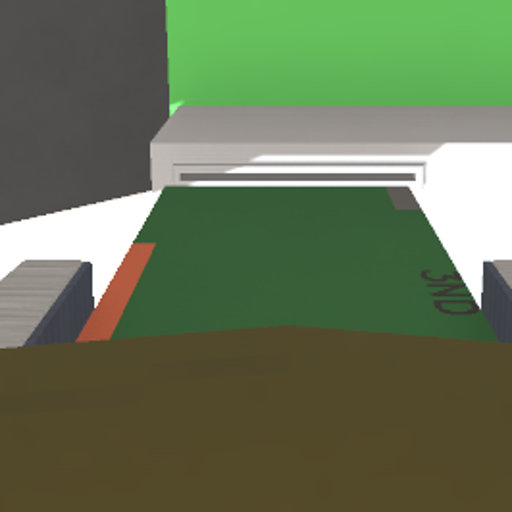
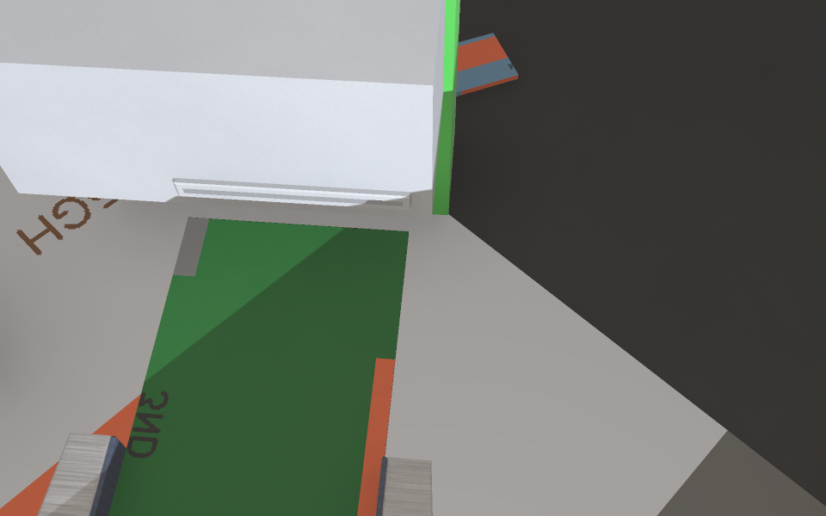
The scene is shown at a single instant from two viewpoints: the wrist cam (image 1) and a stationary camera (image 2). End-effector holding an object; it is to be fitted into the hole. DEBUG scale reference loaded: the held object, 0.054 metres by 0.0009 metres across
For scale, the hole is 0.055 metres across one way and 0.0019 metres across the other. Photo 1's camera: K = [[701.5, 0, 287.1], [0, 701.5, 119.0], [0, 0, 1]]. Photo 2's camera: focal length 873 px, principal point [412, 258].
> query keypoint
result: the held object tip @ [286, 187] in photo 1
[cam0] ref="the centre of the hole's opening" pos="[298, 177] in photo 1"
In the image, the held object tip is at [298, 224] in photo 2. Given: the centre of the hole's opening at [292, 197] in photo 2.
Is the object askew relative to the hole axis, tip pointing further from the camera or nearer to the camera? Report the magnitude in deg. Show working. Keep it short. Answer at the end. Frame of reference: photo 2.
If it were straight, the object would be seen about 57° from end-on
It's seen about 58° from end-on
Its tail end leans 58 - 57 = 1° further from the camera, so its tip points nearer to the camera
Final answer: 1° nearer
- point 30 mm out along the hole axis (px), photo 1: [300, 223]
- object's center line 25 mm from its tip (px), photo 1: [286, 227]
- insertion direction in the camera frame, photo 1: [0.00, -0.22, 0.98]
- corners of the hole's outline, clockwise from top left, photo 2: [184, 188], [400, 201], [400, 206], [186, 193]
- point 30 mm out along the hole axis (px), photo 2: [271, 302]
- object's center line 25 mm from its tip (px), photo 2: [281, 315]
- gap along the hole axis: 8.0 mm
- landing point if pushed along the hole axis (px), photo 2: [303, 198]
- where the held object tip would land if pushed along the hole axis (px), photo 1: [286, 177]
